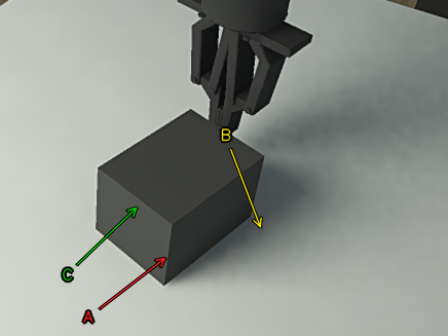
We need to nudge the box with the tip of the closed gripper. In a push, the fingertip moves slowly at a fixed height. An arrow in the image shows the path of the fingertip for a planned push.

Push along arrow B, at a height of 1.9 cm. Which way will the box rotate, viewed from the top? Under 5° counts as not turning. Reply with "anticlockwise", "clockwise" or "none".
clockwise
